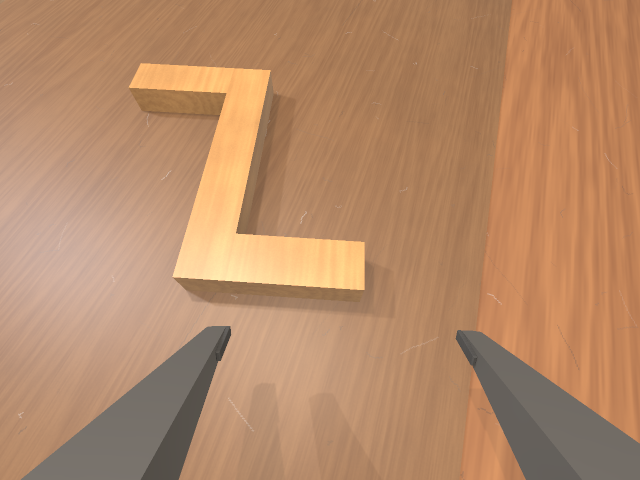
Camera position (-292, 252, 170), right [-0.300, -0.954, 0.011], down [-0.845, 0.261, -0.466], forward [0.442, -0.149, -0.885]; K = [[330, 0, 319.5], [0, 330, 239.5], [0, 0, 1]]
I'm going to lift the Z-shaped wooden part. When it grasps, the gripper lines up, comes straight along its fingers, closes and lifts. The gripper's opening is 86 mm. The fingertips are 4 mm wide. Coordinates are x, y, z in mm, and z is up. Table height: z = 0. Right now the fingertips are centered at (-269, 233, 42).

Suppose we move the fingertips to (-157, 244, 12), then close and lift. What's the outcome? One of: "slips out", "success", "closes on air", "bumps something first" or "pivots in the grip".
success

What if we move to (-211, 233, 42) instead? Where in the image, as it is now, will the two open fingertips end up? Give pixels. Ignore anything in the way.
(208, 208) and (395, 212)

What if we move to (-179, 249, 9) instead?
(189, 202) and (336, 205)

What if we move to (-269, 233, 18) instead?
(243, 342) and (435, 345)

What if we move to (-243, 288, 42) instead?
(80, 308) and (299, 312)
